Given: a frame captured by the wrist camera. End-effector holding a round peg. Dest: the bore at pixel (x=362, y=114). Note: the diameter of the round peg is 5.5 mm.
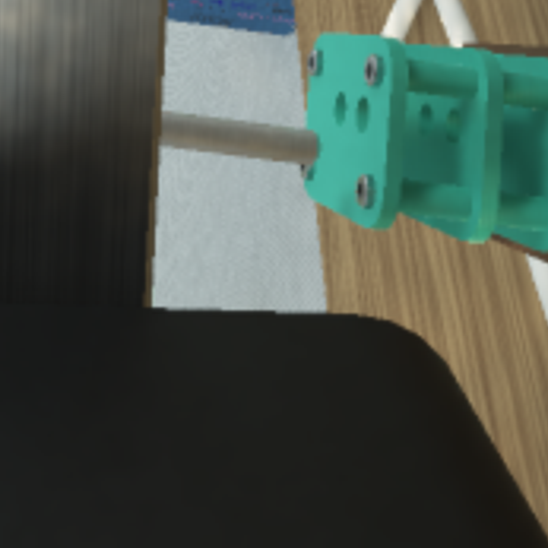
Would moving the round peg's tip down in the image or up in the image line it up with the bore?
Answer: up

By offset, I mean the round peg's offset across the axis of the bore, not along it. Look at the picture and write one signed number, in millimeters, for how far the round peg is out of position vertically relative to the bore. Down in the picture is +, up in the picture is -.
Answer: +6.0 mm

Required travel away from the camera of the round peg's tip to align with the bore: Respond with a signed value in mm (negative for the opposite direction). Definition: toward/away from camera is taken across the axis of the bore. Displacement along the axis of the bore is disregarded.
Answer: 0.9

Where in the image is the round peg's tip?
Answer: (317,148)

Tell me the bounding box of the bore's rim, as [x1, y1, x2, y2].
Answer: [356, 96, 369, 133]

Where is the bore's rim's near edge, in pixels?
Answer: (369,115)

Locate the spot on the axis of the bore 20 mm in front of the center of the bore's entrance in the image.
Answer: (238,98)

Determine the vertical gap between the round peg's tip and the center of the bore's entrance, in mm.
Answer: 7.1 mm

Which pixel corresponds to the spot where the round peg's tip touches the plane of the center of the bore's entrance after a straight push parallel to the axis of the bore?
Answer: (362,154)

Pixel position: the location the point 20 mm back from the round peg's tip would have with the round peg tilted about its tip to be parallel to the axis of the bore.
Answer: (191,131)
